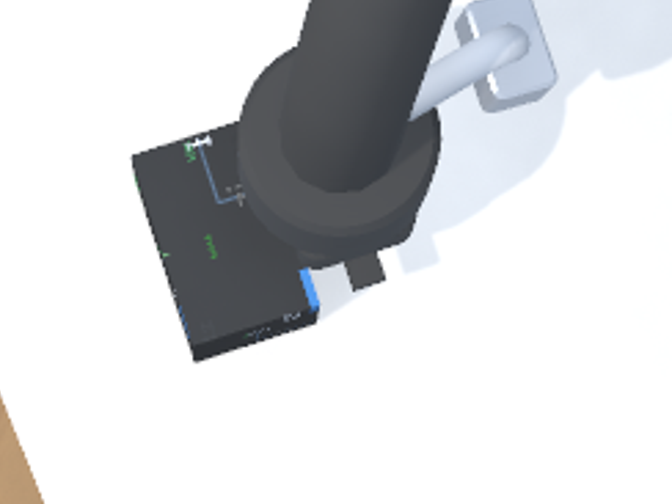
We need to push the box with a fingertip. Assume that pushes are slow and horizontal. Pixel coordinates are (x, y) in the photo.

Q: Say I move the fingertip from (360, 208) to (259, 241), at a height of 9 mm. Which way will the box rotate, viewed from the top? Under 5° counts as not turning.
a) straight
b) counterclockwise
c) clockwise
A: a

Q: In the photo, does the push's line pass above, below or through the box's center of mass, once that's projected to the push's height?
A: Through it

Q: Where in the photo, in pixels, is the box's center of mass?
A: (225, 241)

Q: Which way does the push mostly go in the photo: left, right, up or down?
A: left
